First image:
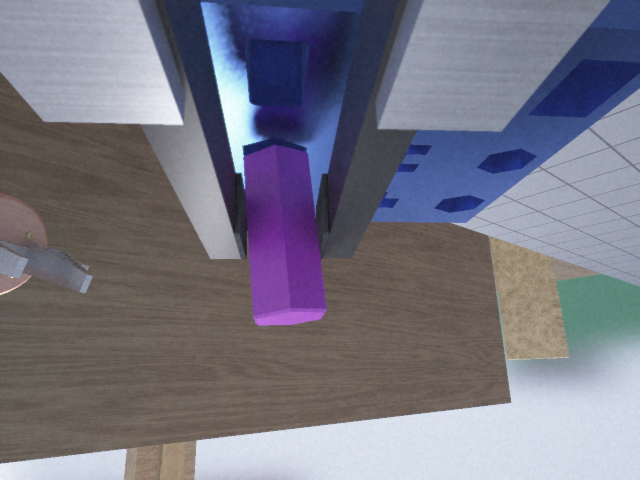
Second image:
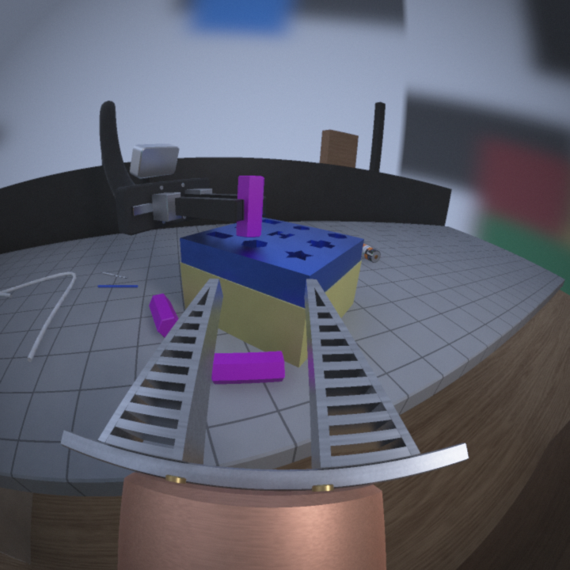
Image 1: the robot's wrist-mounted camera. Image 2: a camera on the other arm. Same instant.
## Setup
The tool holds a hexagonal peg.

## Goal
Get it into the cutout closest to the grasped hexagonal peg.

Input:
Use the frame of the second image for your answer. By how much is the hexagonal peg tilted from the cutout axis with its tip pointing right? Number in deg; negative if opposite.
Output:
-0.5
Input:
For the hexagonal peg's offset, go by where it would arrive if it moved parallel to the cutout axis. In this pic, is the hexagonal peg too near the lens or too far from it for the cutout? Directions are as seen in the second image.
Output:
Too far
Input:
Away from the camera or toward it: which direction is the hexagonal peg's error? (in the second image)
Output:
Away from the camera.
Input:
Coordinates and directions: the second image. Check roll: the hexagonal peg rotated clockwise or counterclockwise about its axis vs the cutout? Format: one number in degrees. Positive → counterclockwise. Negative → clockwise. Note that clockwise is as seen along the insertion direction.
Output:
1.5
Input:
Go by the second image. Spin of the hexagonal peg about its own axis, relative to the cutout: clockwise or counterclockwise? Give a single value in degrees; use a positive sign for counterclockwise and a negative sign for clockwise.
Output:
1.5
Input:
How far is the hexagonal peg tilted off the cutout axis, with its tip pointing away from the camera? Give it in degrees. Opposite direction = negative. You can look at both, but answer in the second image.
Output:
-5.9
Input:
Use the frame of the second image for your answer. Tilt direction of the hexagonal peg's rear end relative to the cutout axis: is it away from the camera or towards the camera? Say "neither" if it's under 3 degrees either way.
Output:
Away
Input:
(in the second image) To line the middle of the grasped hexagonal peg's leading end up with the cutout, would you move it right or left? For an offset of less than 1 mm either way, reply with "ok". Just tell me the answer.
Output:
Right
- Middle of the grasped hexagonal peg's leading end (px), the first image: (275, 162)
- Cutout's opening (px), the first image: (274, 155)
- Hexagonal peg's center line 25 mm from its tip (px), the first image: (281, 224)
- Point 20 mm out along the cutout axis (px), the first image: (274, 203)
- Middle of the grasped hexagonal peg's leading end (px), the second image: (248, 235)
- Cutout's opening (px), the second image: (254, 243)
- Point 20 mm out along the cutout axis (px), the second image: (255, 223)
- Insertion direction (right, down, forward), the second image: [-0.07, 0.90, 0.43]
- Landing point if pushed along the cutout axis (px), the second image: (248, 242)
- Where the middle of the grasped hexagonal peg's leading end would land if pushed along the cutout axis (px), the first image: (275, 146)
